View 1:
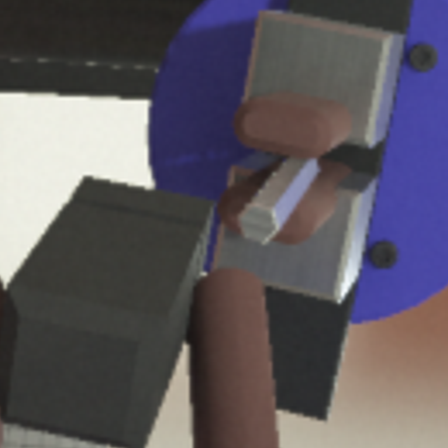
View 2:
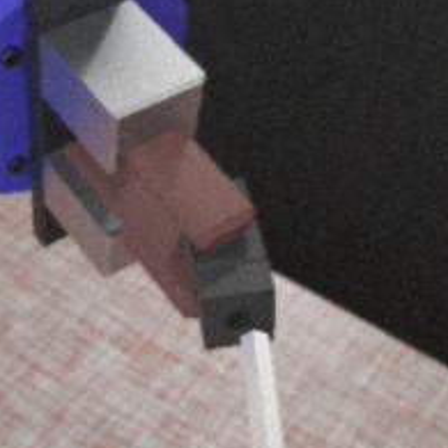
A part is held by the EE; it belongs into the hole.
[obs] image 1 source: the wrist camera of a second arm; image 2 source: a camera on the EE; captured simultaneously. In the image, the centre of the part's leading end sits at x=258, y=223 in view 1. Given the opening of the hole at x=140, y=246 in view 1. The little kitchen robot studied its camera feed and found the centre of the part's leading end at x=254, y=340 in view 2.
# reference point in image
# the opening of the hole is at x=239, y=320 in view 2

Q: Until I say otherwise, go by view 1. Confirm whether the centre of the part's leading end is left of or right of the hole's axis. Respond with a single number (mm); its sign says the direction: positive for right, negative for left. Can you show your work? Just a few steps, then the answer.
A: Tip at x=258, y=223, hole at x=140, y=246
Gap along the axis ≈ 14.9 mm
Pushed straight in, it lands at x=244, y=269
Its miss has a component of 104.9 px right
Scale that way ≈ 9.54 px/mm
Offset = 104.9 / 9.54 = 11.0 mm
=> +11.0

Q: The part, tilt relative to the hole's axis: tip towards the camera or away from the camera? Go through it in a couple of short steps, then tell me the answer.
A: Tip at x=258, y=223
30 mm back along its center line: x=293, y=176
If it were straight, that would be at x=279, y=150
The difference has a component of 18.0 px away from the camera
At about 7.18 px/mm, that's 18.0 / 7.18 = 2.5 mm
Its back end leans asin(2.5 / 30) = 5° that way, so its tip points towards the camera
=> Towards

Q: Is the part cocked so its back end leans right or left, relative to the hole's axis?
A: Right

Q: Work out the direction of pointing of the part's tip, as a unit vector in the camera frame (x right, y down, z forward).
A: [-0.31, 0.21, -0.93]

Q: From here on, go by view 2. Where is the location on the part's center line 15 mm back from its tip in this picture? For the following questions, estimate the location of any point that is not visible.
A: x=262, y=408

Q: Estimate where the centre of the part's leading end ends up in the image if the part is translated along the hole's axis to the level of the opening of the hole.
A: x=237, y=276

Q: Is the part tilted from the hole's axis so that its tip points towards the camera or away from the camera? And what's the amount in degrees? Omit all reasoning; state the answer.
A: 6° away
